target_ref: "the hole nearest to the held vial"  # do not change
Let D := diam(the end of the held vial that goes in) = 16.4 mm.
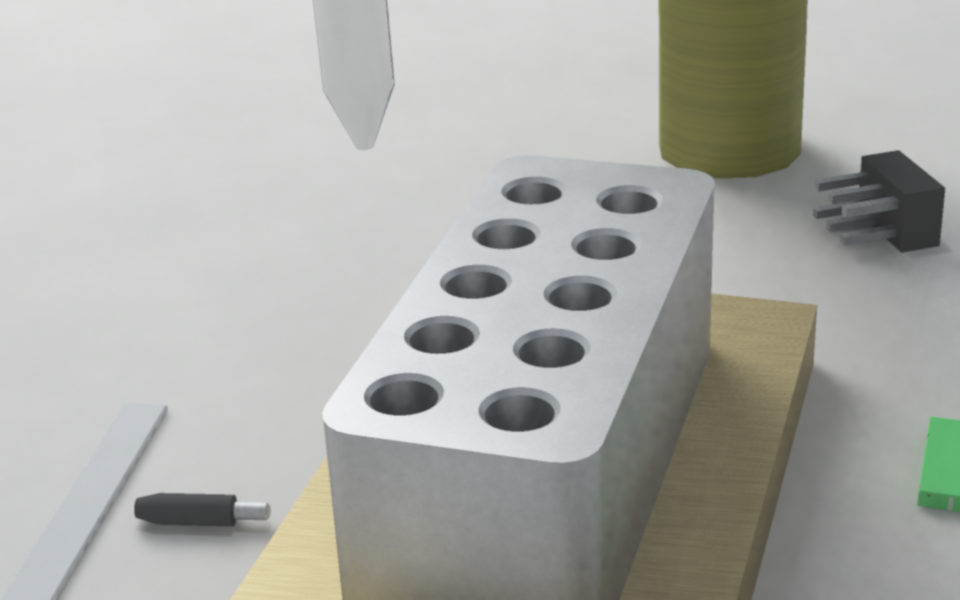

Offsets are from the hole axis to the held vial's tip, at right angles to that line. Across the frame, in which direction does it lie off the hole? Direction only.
left
